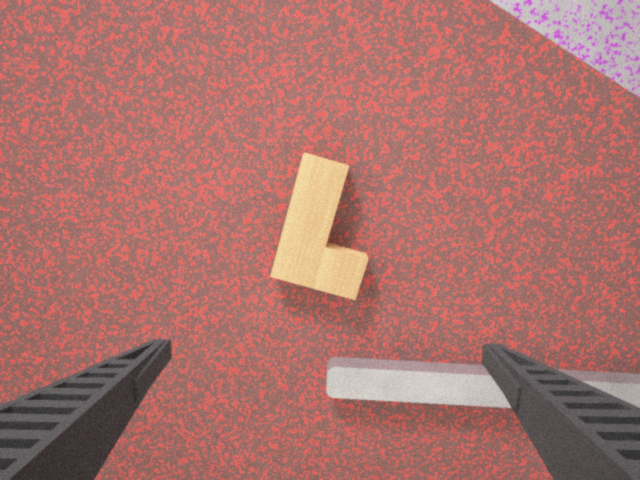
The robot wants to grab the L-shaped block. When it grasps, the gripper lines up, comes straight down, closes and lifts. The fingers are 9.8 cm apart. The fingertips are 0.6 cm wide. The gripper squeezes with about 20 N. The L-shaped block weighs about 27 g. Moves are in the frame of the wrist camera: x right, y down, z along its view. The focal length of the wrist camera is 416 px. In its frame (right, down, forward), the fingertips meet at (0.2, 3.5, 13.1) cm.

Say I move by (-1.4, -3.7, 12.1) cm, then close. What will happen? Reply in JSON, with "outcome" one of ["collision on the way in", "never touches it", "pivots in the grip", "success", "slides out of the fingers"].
{"outcome": "never touches it"}

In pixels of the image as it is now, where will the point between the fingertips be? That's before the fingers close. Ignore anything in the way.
(300, 236)

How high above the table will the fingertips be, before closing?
2.1 cm
